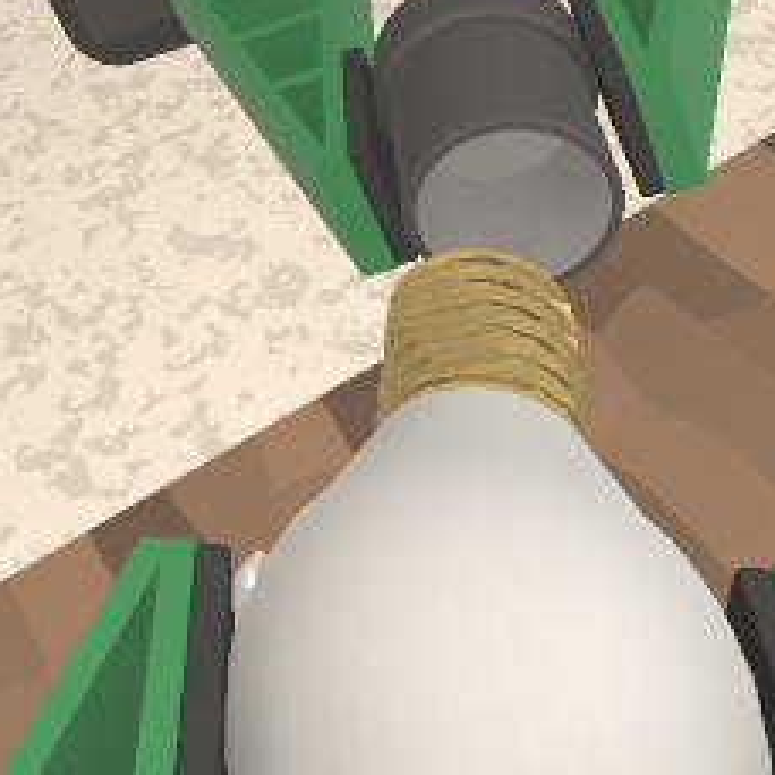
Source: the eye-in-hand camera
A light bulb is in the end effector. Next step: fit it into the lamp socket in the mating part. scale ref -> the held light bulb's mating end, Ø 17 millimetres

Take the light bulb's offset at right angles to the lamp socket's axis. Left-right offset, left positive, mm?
5.0 mm
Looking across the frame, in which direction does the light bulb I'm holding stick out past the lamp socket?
To the left.
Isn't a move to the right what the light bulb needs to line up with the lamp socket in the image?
Yes
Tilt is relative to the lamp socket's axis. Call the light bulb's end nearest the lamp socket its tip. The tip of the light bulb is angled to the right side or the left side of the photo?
It is angled to the right side.
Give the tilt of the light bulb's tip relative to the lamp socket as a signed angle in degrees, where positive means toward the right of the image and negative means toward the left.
+7°
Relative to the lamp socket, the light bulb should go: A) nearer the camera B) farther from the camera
A
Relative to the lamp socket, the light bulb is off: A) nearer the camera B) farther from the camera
B
